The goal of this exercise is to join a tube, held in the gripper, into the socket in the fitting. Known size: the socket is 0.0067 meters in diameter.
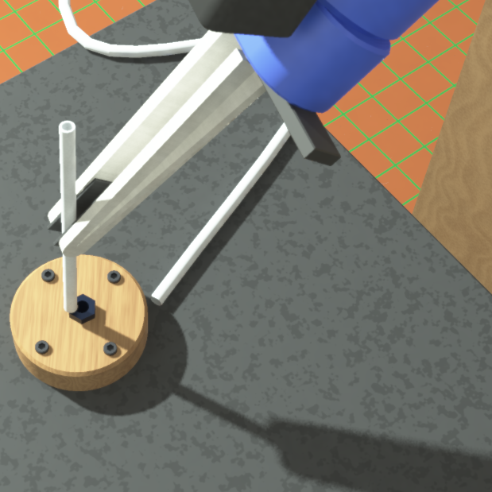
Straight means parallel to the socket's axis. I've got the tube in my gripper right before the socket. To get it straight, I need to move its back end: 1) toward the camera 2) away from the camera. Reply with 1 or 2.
1

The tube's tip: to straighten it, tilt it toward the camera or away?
Away, by 5°.

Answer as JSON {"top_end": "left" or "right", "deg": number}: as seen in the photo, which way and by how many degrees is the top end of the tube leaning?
{"top_end": "right", "deg": 3}

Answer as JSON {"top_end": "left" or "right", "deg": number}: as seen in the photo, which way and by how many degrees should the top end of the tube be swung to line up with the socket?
{"top_end": "left", "deg": 3}

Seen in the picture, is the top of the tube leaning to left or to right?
right

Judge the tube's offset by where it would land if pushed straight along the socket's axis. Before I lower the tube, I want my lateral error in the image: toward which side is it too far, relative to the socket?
The left.

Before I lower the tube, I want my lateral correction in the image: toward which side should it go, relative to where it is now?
The right.
